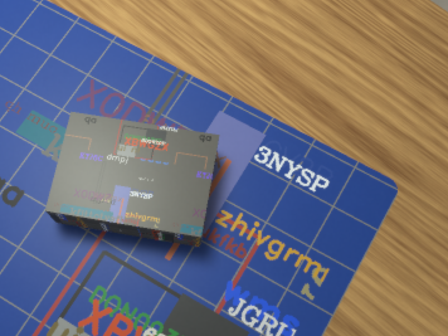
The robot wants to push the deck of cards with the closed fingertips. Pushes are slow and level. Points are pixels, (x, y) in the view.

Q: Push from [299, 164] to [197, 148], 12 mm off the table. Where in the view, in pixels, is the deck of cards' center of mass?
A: [135, 179]

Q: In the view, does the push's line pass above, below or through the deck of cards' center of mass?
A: Above it

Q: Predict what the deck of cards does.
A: It slides, and turns counterclockwise by about 10° (seen from above).
